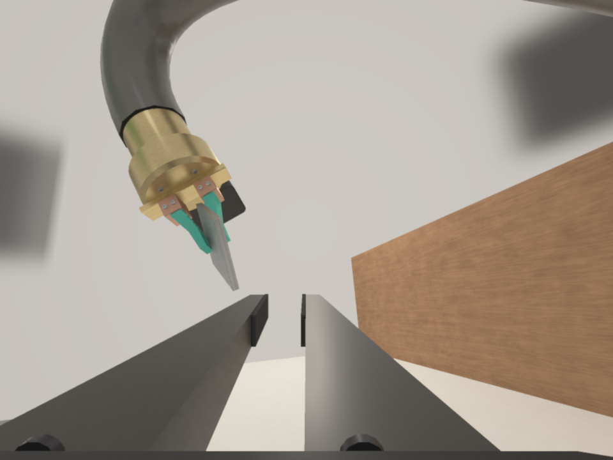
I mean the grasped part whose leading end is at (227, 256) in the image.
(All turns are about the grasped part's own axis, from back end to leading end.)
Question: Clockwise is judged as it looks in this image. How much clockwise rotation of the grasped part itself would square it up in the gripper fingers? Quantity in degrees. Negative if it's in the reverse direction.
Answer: -17

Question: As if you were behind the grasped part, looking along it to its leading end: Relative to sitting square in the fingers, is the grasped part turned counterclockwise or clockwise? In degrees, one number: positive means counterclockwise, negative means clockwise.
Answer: 17

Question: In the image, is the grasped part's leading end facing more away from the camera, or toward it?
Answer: Toward
